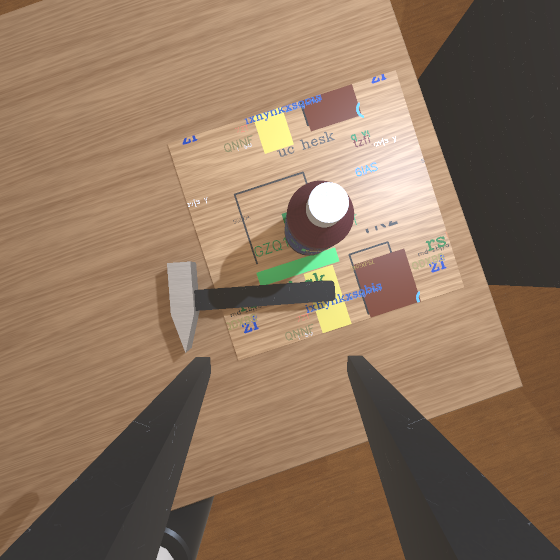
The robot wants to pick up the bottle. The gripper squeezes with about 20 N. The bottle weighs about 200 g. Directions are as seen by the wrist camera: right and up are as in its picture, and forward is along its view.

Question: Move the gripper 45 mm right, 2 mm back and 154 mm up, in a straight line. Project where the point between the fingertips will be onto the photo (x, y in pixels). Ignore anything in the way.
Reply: [379, 20]

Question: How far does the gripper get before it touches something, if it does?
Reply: All the way
